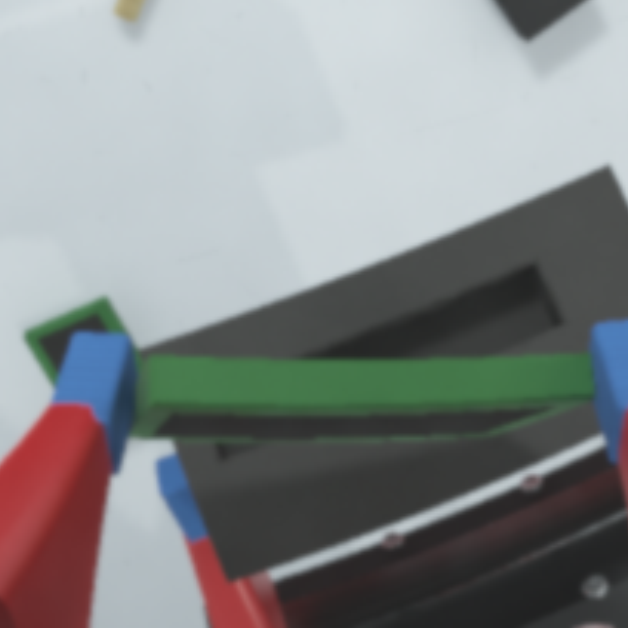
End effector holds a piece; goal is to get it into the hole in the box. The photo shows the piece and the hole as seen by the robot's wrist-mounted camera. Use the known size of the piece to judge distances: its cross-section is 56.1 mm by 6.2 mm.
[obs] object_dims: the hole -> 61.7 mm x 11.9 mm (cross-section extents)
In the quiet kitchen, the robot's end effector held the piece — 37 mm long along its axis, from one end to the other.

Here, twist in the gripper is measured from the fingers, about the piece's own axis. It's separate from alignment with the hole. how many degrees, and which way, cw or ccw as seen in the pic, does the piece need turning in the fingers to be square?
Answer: 2° cw
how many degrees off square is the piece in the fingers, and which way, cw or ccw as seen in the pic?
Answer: 2° ccw
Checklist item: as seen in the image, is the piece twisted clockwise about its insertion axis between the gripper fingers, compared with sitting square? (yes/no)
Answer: No
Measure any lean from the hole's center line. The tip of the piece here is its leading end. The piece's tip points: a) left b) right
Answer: a
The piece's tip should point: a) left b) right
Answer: b
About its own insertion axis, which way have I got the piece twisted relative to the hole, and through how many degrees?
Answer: Clockwise, through 20 degrees.
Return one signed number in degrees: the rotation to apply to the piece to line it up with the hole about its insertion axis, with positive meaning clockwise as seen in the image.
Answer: -20
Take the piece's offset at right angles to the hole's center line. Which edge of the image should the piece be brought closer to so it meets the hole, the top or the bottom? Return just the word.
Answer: top
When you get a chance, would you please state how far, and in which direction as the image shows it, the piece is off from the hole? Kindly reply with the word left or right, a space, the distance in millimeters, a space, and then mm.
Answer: left 10.5 mm
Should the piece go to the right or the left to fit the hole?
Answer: It should go to the right.
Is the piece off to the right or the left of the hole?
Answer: It's off to the left.
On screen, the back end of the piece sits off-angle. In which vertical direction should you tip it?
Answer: Down
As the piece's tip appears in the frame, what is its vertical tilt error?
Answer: Tip tilted down
